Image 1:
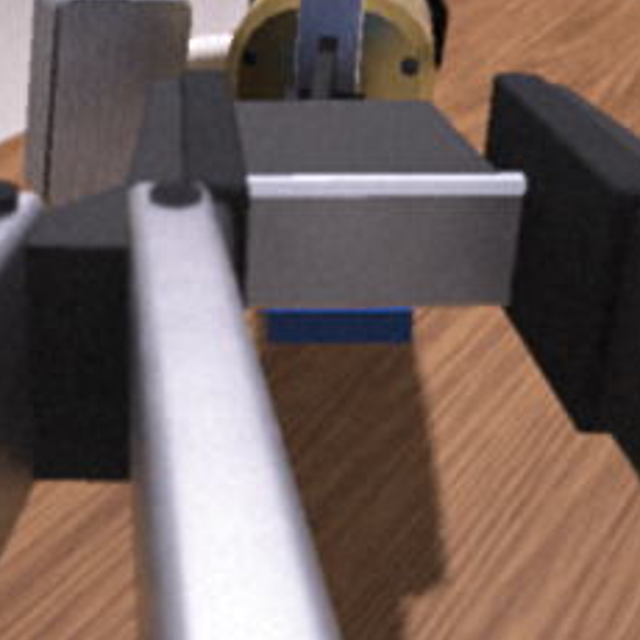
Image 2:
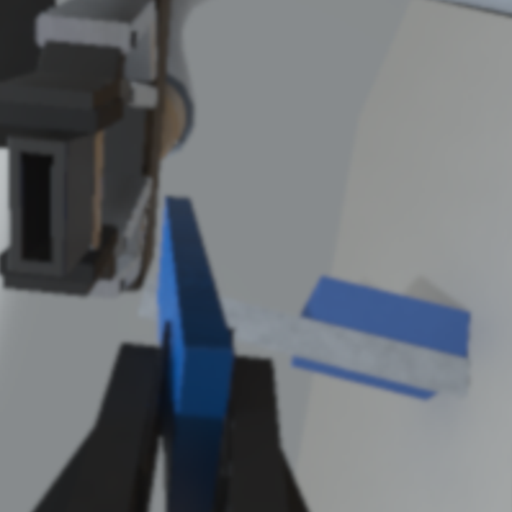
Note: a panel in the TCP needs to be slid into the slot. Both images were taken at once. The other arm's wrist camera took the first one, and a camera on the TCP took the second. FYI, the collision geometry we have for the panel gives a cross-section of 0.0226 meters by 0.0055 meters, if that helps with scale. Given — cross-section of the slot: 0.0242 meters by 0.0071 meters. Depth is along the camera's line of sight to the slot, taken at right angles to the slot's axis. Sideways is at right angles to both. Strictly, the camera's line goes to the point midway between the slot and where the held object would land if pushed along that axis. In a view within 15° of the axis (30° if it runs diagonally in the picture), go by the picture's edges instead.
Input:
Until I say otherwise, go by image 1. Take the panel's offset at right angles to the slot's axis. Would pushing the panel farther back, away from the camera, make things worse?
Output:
Yes
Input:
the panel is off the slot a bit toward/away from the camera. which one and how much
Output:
away, 30 mm
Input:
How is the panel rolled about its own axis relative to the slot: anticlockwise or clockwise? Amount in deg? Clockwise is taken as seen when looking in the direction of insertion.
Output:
0°
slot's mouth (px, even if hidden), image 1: (321, 143)
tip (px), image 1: (340, 327)
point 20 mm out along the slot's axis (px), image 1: (298, 101)
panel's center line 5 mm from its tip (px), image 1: (335, 314)
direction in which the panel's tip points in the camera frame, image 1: [0.01, 0.23, -0.97]
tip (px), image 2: (173, 246)
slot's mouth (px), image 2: (36, 209)
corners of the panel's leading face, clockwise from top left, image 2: (165, 195), (190, 197), (181, 295), (157, 293)
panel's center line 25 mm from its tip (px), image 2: (178, 284)
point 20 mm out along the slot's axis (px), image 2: (7, 227)
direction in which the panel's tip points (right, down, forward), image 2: [-0.06, -0.40, 0.92]
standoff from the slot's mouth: 1 mm
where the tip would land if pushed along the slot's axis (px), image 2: (173, 245)
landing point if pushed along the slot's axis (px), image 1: (341, 330)
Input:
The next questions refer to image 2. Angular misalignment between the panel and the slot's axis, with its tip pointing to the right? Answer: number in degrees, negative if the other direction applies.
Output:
-7
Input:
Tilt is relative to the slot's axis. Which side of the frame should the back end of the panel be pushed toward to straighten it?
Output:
Left
